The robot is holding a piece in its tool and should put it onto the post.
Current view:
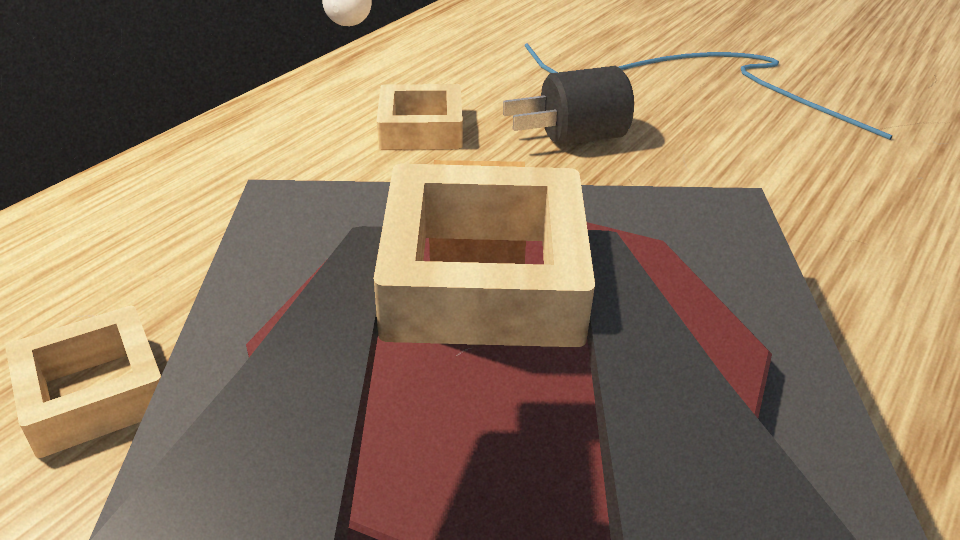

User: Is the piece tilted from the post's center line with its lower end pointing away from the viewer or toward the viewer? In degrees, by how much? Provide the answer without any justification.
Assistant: away, 2°
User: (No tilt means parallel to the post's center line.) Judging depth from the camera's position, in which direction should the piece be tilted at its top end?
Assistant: Away from the camera's position
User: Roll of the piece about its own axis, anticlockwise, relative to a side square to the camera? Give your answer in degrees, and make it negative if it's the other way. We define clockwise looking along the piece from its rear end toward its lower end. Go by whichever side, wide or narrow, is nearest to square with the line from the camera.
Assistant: 1
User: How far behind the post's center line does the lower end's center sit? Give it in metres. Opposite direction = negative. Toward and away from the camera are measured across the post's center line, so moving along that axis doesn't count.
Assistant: -0.033
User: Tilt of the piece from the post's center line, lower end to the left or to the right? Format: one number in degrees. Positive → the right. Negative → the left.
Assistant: -1
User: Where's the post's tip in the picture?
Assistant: (478, 185)
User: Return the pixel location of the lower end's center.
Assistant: (483, 277)
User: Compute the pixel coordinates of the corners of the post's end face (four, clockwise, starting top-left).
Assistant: (433, 160), (524, 161), (527, 213), (428, 211)
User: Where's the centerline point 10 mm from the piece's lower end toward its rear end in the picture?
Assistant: (484, 232)
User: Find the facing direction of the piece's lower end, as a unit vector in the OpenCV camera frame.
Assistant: [-0.02, 0.76, 0.64]
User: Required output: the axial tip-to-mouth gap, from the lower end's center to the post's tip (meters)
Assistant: 0.002 m
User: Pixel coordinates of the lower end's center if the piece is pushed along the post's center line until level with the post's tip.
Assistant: (483, 286)
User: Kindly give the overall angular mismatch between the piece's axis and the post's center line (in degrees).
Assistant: 2°
